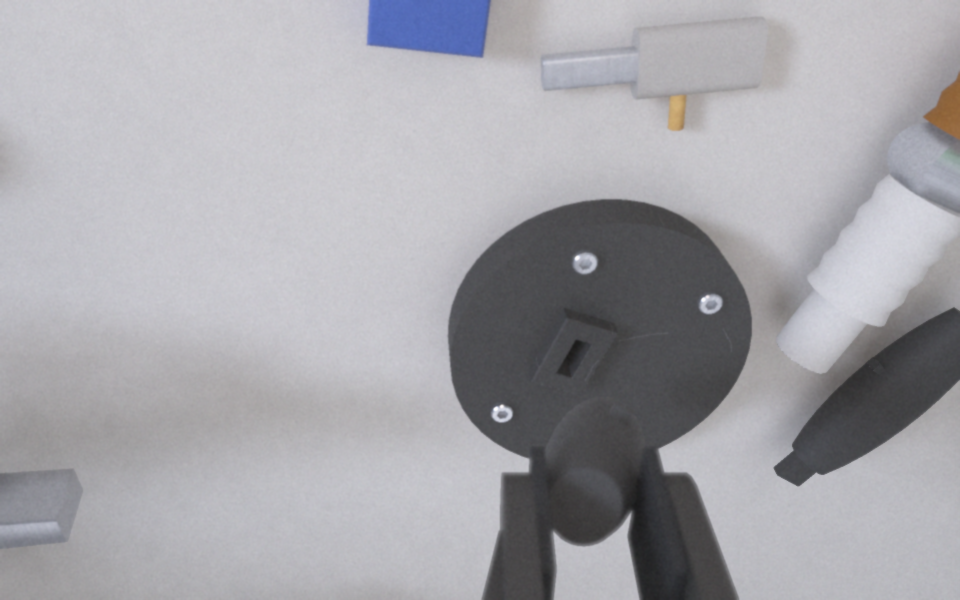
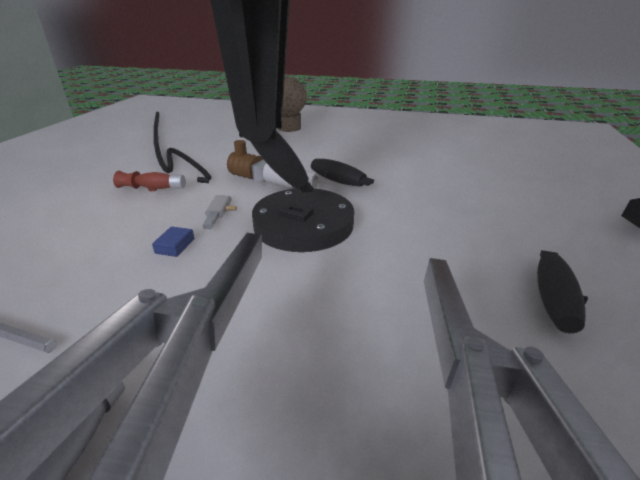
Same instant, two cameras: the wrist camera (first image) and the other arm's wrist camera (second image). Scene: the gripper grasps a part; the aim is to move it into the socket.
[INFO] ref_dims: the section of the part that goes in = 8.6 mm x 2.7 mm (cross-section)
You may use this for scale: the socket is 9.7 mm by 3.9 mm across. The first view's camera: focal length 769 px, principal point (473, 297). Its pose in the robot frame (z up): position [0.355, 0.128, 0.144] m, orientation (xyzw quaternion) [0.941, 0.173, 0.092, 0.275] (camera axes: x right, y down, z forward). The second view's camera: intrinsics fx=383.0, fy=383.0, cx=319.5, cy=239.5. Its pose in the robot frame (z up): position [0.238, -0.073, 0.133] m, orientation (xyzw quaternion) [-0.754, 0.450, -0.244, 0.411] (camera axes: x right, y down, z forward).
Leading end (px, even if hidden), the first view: (604, 418)
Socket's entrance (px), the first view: (574, 359)
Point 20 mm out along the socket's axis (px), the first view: (593, 422)
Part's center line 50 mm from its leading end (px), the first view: (588, 488)
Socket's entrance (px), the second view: (296, 209)
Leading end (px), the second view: (308, 190)
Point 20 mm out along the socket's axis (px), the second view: (295, 180)
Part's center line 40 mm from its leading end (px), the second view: (270, 145)
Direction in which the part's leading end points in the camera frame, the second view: [0.52, 0.57, 0.63]
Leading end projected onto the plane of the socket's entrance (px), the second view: (308, 206)
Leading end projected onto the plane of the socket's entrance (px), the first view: (593, 383)
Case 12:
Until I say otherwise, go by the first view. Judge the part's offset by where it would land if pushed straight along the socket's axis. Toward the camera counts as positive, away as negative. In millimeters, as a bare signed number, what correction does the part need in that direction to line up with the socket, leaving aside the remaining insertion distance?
8.4
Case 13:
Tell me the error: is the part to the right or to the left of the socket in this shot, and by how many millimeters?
To the right, 2.5 millimeters
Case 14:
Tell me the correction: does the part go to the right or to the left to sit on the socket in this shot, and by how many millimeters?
To the left, 2.5 millimeters
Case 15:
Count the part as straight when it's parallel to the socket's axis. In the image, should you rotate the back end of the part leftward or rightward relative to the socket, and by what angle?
Rightward, 7°
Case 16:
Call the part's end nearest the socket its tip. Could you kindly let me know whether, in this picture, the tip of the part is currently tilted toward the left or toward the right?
The tip is tilted toward the right.
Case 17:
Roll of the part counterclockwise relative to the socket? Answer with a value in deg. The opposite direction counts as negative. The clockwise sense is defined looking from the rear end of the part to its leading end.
-2
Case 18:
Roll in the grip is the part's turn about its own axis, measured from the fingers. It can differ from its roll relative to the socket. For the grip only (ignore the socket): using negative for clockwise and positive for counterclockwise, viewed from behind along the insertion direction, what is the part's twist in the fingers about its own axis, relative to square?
-26°
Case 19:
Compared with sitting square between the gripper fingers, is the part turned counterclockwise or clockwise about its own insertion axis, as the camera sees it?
Clockwise
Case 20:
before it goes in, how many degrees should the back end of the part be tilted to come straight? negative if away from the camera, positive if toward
-34°
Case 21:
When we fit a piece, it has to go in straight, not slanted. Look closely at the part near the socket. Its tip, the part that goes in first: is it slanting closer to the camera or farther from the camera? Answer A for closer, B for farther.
B
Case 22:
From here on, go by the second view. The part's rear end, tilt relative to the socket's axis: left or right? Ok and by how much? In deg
Left, 32 degrees
